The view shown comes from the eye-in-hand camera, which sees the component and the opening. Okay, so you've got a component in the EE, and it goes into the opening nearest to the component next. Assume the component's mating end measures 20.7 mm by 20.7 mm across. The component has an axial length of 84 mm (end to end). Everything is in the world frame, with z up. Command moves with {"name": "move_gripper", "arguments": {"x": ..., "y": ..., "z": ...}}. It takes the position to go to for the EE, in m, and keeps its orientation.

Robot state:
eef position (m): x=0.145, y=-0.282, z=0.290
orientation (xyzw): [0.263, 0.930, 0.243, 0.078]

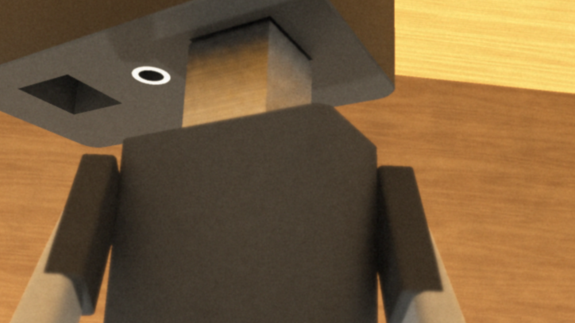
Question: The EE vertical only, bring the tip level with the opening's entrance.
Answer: {"name": "move_gripper", "arguments": {"x": 0.145, "y": -0.282, "z": 0.290}}
